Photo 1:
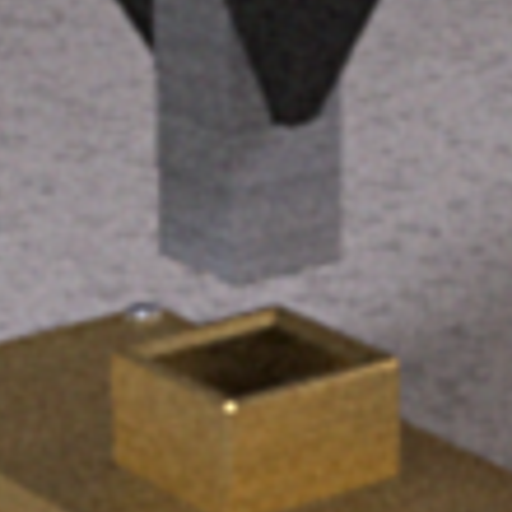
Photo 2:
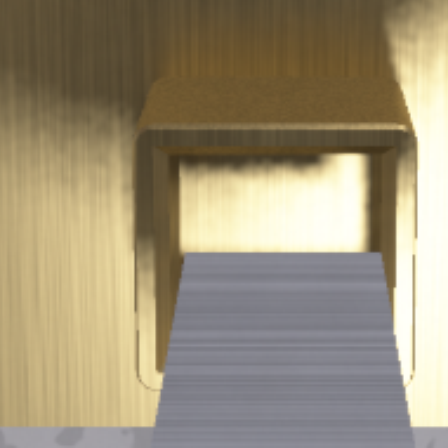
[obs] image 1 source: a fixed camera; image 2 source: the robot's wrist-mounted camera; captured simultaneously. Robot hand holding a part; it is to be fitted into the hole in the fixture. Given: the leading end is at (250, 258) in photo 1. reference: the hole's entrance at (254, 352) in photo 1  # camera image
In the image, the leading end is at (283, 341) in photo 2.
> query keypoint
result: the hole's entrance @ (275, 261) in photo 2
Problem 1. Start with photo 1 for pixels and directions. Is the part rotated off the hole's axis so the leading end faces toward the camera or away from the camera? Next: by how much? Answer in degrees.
0°
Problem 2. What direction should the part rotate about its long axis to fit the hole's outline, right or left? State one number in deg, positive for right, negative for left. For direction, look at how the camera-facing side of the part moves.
0
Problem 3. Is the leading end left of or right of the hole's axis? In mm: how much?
0.4 mm left
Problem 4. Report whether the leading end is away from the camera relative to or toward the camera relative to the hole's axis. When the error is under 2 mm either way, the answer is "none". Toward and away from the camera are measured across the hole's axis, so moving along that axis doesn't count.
none
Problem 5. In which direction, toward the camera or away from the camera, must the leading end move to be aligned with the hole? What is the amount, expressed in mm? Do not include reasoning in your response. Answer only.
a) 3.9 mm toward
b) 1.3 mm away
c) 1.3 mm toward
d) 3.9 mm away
b
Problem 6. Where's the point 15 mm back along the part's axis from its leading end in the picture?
(249, 155)
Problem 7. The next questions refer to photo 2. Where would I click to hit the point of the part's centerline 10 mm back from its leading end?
(283, 401)
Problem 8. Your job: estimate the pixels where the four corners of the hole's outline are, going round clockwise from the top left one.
(166, 159), (383, 159), (380, 360), (169, 360)
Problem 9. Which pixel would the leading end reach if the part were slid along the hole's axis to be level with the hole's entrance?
(283, 270)
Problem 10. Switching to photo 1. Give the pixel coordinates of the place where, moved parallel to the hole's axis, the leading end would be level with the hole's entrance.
(252, 356)
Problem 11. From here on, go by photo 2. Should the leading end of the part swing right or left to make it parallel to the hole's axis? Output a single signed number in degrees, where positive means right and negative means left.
0
